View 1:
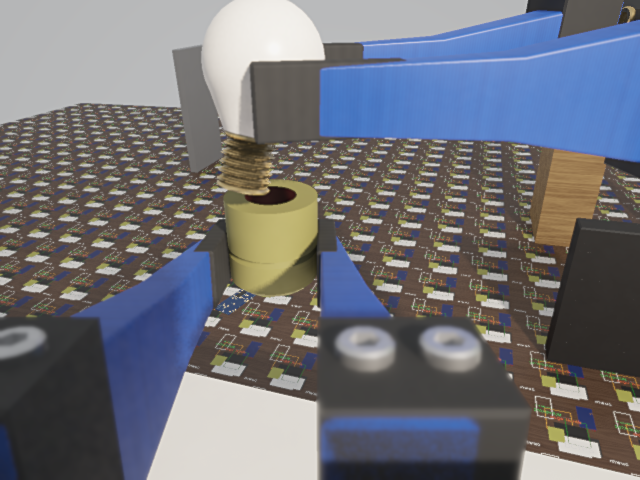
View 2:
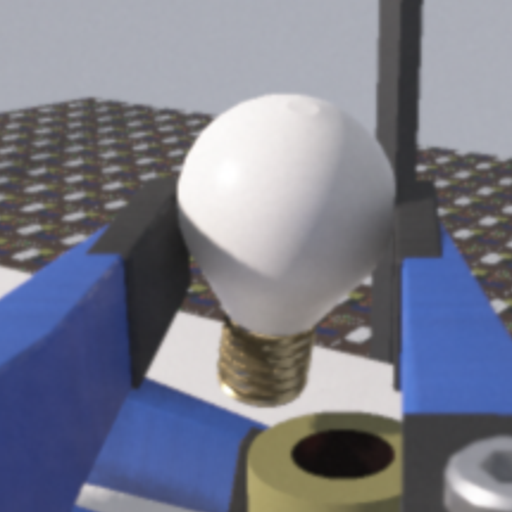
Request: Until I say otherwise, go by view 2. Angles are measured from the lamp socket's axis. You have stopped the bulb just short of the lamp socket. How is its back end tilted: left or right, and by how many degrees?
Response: Right, 7.6°

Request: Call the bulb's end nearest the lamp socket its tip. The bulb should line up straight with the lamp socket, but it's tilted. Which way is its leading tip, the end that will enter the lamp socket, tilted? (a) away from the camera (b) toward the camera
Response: a

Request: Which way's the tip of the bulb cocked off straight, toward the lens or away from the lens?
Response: Away

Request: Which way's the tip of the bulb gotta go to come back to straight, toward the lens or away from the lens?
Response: Toward

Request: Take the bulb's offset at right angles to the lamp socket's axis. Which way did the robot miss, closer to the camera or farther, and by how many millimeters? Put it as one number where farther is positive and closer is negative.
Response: +8 mm

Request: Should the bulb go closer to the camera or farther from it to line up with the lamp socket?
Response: Closer

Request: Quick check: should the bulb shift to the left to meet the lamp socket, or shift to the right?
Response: It should shift to the right.
